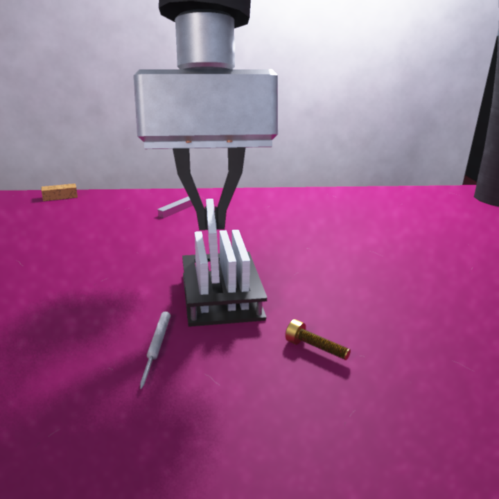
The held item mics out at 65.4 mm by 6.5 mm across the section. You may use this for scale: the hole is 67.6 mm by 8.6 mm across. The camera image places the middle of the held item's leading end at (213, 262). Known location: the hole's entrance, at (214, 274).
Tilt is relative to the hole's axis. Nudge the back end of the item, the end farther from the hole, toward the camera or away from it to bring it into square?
Away from it
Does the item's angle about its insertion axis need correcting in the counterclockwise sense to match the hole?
Yes.
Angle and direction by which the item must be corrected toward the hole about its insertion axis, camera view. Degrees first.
3° counterclockwise
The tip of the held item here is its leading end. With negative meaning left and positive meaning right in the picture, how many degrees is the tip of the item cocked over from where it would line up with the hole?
2°
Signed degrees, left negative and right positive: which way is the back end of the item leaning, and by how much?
-2°
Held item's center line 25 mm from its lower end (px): (212, 239)
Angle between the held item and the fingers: 19°
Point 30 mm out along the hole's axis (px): (214, 245)
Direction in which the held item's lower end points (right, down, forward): [0.01, 0.86, 0.52]
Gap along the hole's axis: 12.4 mm
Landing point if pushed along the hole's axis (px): (214, 274)
